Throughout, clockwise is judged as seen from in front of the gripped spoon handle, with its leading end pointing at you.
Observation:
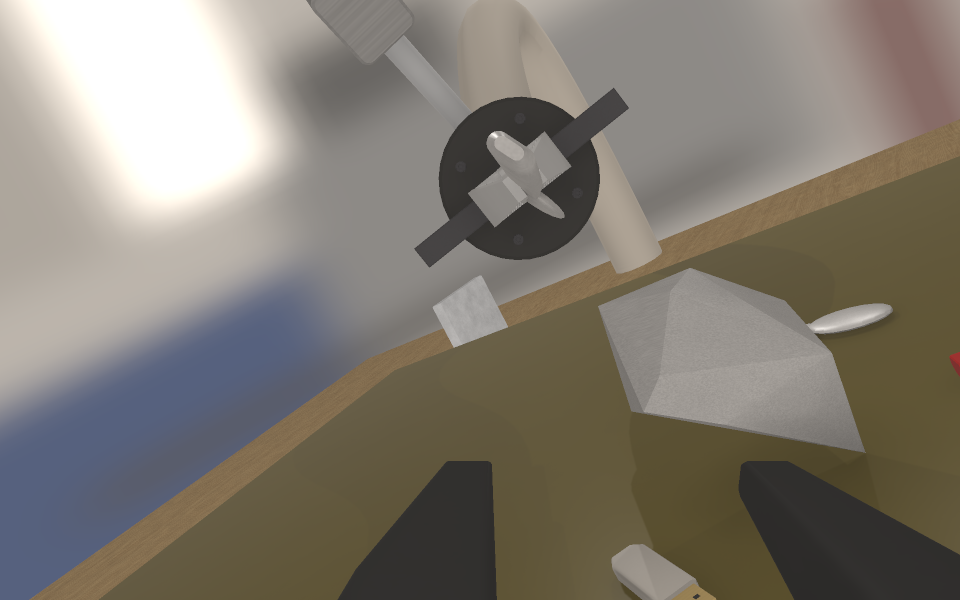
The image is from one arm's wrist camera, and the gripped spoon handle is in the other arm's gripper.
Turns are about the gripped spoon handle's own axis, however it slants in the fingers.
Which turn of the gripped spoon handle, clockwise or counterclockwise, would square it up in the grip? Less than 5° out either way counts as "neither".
Clockwise
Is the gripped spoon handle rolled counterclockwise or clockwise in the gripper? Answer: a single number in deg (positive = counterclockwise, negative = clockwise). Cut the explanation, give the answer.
18
